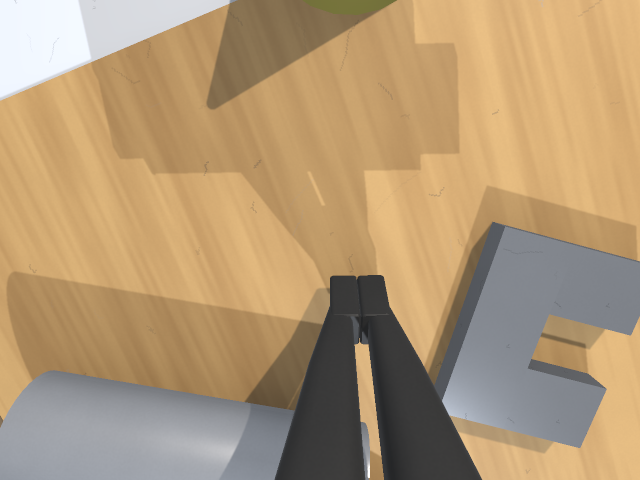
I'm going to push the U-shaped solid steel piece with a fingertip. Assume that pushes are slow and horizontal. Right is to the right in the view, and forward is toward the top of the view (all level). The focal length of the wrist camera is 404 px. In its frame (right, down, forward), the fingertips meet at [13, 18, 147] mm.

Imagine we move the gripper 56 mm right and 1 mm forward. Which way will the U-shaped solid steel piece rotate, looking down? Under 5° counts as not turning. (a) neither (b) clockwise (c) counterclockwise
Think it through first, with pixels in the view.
The push goes from [356, 289] to [512, 286].
In the view, it goes mostly right.
The center of mass is at [530, 335].
The push's line passes above the center of mass.
Pushing right, above the center of mass, turns it clockwise.
Answer: b

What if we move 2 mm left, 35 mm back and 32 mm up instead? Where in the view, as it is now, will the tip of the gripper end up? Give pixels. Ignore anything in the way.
[353, 434]

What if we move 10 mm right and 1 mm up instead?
[384, 290]
